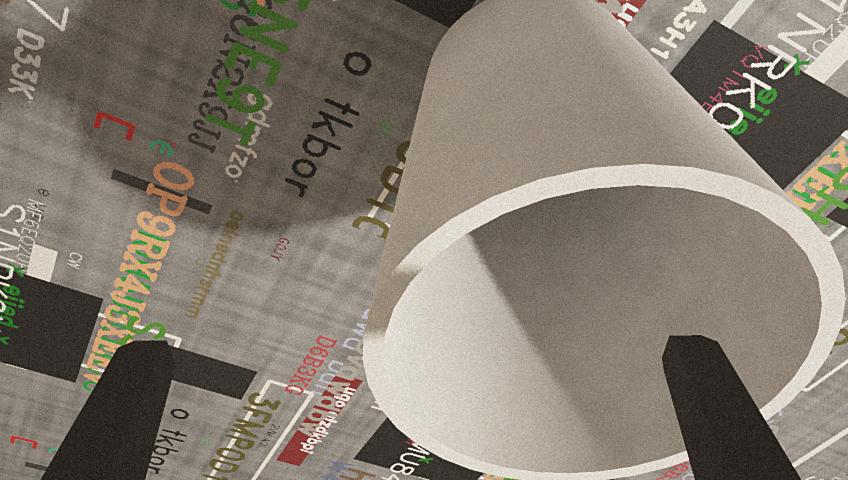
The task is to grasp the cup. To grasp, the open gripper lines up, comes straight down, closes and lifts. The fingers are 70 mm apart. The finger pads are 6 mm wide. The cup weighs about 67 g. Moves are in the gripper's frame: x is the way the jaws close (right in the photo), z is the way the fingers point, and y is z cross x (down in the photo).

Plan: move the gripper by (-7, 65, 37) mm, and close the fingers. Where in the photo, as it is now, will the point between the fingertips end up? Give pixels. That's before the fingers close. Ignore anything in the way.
(390, 410)

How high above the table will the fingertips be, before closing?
67 mm

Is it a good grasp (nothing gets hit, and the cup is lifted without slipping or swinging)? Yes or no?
No
